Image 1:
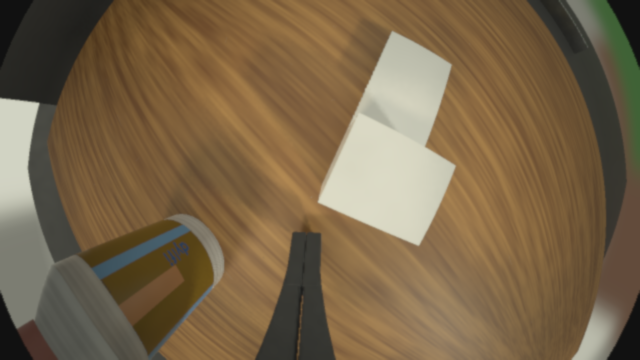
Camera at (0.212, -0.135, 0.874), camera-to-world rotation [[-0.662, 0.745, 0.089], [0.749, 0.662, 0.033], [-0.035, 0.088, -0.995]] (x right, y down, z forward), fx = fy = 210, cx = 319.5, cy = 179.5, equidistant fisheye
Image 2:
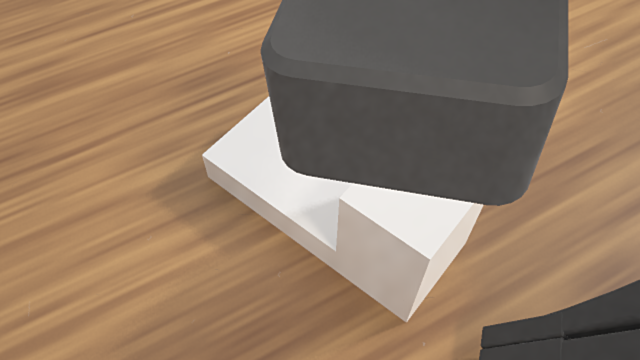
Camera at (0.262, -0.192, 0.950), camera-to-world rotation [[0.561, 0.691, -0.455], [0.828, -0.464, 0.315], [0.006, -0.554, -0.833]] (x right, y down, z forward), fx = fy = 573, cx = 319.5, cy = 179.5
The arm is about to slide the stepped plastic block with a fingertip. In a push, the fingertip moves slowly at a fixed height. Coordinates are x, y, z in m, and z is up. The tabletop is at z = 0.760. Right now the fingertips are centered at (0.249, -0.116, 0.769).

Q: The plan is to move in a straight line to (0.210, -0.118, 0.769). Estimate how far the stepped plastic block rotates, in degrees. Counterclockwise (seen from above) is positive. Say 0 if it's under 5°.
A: 0

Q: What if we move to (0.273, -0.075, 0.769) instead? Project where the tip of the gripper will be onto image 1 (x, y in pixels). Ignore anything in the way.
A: (333, 305)
